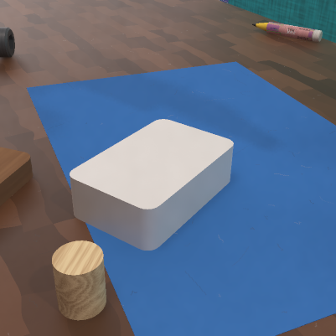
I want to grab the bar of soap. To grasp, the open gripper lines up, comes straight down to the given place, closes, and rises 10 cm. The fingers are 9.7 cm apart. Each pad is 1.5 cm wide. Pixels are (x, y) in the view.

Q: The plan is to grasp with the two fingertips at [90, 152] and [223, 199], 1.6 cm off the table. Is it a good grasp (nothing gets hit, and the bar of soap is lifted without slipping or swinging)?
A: Yes.
